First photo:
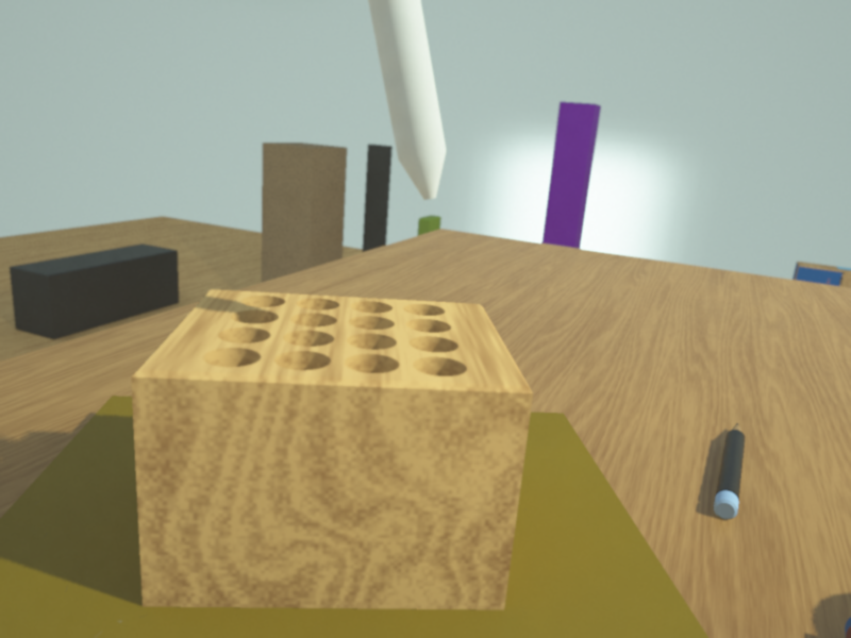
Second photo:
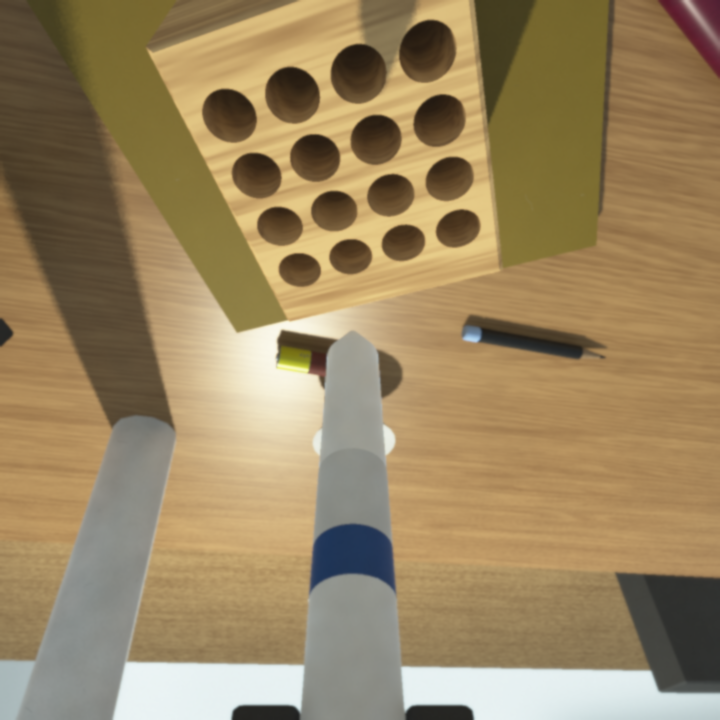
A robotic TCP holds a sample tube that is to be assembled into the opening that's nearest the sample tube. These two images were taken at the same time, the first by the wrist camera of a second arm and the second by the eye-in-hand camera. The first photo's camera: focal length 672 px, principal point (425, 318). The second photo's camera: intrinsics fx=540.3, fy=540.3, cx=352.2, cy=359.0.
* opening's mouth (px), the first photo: (433, 344)
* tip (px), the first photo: (429, 198)
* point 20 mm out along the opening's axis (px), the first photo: (439, 279)
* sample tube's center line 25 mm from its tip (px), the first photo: (413, 107)
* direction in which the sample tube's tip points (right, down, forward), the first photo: [0.18, 0.95, 0.26]
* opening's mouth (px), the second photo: (350, 257)
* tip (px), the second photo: (352, 335)
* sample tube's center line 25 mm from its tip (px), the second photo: (352, 386)
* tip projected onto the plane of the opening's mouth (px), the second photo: (348, 246)
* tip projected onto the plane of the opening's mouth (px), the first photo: (418, 342)
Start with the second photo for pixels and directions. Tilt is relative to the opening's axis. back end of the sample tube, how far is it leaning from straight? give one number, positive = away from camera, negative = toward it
-15°
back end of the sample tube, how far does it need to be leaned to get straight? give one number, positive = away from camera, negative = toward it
+15°
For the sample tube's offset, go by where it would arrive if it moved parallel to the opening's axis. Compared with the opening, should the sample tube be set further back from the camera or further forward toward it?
Further back
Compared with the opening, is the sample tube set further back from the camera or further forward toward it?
Further forward
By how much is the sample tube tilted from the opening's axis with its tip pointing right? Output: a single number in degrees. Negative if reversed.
1
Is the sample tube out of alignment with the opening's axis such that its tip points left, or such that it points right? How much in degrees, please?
right, 1 degree
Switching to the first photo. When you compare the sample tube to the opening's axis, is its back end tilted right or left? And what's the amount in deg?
left, 15 degrees
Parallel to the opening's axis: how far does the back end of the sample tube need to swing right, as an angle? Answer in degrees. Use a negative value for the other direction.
15
